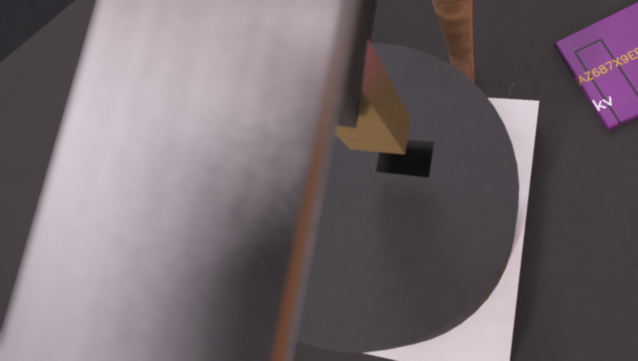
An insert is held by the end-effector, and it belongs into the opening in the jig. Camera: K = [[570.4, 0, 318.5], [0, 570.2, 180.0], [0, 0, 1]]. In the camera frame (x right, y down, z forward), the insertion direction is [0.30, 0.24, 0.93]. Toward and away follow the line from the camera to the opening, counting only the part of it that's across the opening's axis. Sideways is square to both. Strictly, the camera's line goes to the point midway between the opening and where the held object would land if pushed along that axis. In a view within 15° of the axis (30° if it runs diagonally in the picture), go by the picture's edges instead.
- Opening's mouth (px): (404, 157)
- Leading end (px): (380, 134)
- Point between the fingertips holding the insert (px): (350, 89)
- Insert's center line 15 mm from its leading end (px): (368, 118)
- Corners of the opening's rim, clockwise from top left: (381, 137), (434, 142), (429, 177), (375, 171)
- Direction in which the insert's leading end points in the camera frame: [0.32, 0.23, 0.92]
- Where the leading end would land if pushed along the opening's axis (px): (394, 156)
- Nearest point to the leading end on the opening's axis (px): (391, 134)
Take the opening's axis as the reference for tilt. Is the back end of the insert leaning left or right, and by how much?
Left, 2°
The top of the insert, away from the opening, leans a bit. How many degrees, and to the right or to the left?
2° to the left
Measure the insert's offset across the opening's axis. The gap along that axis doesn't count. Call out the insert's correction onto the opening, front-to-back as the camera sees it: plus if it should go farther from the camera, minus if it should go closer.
-2.2 mm
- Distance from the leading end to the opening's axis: 3.8 mm
